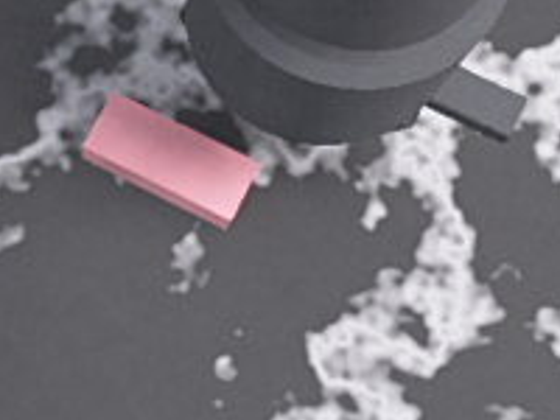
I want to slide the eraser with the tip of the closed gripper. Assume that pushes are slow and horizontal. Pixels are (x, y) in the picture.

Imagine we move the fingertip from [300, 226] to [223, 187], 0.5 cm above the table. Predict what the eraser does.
It slides along with almost no turn.
